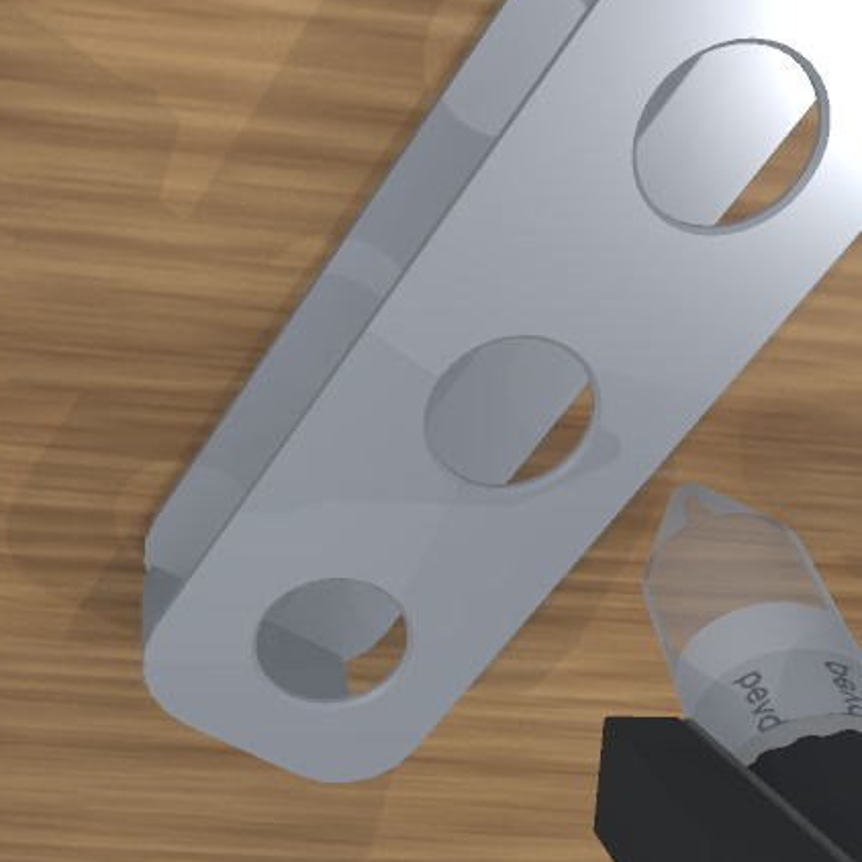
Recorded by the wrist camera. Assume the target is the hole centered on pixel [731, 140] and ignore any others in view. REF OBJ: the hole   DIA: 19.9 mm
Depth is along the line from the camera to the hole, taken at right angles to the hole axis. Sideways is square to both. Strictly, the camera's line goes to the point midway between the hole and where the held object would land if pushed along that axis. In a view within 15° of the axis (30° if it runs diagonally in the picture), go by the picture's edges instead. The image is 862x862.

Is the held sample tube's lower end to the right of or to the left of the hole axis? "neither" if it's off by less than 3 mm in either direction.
Left
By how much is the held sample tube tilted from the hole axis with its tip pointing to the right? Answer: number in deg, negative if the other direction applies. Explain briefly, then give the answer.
Tip at (689, 497)
30 mm back along its center line: (766, 675)
If it were straight, that would be at (805, 657)
The difference has a component of 40.1 px to the left
At about 10.83 px/mm, that's 40.1 / 10.83 = 3.7 mm
Its back end leans asin(3.7 / 30) = 7° that way, so its tip points to the right
Answer: 7
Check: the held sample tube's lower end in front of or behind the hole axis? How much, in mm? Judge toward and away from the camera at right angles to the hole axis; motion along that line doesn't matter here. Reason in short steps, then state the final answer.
Tip at (689, 497), hole at (731, 140)
Gap along the axis ≈ 9.9 mm
Pushed straight in, it lands at (659, 456)
Its miss has a component of 189.6 px away from the viewer
Scale that way ≈ 7.64 px/mm
Offset = 189.6 / 7.64 = 24.8 mm
Answer: 24.8 mm behind
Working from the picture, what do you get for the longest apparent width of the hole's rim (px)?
203
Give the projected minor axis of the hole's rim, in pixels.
165
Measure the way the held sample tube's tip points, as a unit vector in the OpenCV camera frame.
[0.06, -0.54, 0.84]
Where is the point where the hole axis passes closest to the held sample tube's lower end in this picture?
(769, 166)
